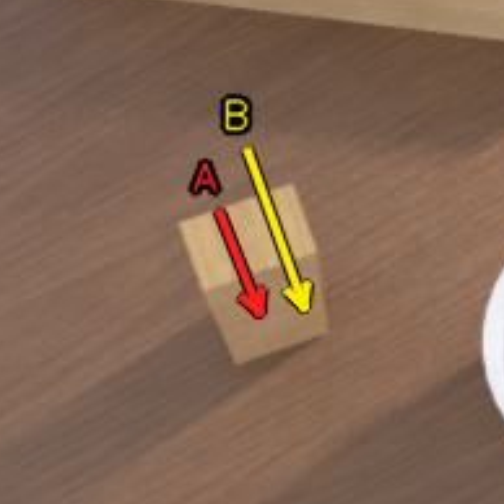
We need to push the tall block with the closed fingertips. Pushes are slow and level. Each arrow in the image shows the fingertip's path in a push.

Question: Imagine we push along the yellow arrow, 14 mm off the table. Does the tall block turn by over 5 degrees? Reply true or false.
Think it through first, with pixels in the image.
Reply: The push goes from (247, 150) to (304, 307).
In the image, it goes mostly down.
The center of mass is at (261, 283). Projected to the push's height, it's at (269, 311).
The push's line passes right of the center of mass.
Pushing down, right of the center of mass, turns it clockwise.
Answer: true
